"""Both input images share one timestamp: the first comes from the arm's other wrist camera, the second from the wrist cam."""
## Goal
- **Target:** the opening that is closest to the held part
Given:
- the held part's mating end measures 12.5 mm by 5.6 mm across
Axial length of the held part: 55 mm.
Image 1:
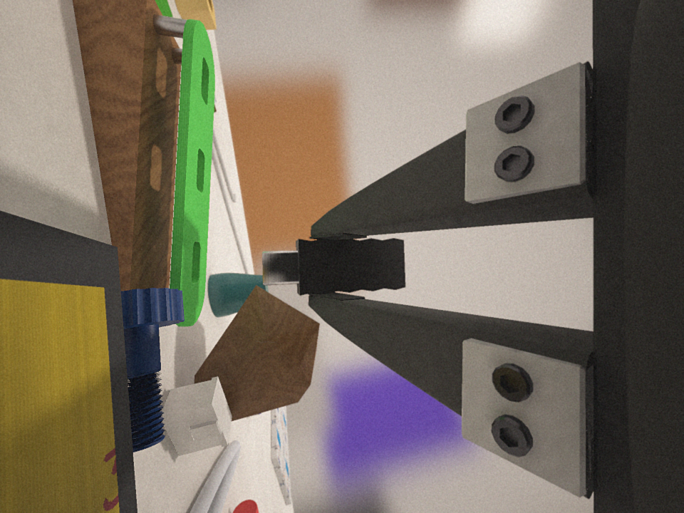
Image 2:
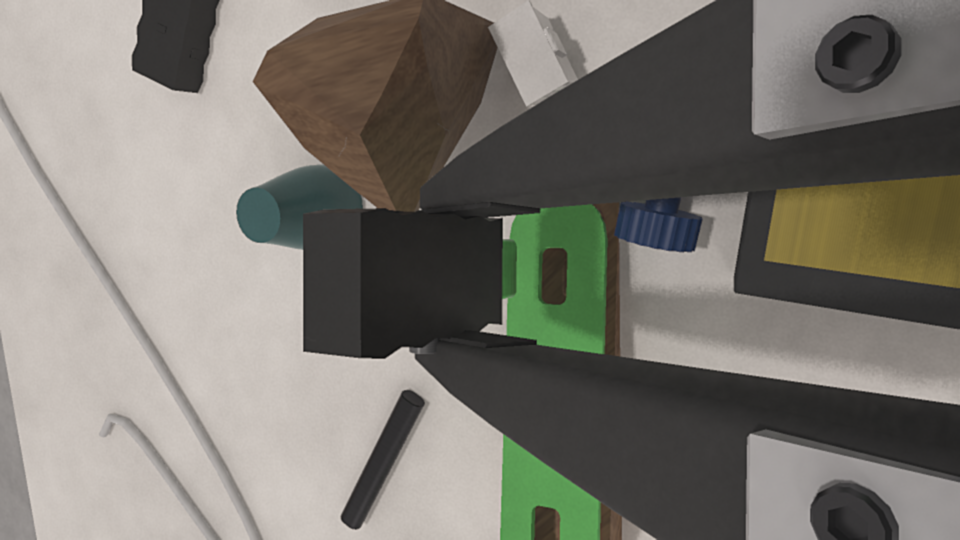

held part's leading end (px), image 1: (262, 268)
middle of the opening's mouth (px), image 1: (196, 262)
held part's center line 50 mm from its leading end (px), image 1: (388, 264)
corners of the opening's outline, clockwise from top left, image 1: (193, 240), (200, 242), (198, 282), (191, 284)
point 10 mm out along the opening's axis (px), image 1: (227, 263)
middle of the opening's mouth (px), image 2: (552, 275)
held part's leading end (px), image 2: (505, 268)
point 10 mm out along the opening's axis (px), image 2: (540, 275)
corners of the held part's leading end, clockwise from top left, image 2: (494, 240), (516, 240), (516, 296), (494, 295)
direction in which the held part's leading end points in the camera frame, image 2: [0.45, -0.02, 0.89]
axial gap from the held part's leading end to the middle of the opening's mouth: 21.4 mm
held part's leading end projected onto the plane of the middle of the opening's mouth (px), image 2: (535, 269)
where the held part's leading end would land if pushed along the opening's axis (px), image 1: (200, 266)

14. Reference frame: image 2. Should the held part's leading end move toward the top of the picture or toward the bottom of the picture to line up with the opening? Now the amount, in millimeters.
down, 1.2 mm

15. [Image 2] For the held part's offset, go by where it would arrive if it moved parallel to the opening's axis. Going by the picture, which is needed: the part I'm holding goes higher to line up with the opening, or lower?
lower

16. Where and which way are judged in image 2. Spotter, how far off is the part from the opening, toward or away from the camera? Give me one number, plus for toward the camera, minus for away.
-4.5 mm

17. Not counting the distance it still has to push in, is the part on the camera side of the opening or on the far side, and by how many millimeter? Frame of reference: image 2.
On the far side, 4.5 mm.

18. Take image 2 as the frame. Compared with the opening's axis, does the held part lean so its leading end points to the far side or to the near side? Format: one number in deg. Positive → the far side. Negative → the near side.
-5

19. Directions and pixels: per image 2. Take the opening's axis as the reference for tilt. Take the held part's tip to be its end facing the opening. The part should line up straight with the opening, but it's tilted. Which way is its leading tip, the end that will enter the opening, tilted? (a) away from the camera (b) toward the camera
b

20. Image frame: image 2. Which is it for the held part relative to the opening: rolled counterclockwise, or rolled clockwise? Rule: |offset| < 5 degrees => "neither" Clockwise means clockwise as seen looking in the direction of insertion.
neither
